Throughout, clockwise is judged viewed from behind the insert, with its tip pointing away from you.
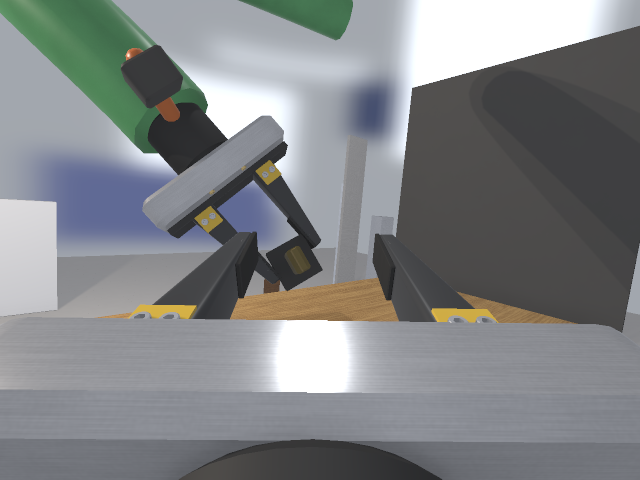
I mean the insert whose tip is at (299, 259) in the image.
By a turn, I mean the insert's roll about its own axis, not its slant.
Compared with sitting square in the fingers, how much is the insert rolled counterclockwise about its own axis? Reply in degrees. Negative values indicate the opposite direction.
12
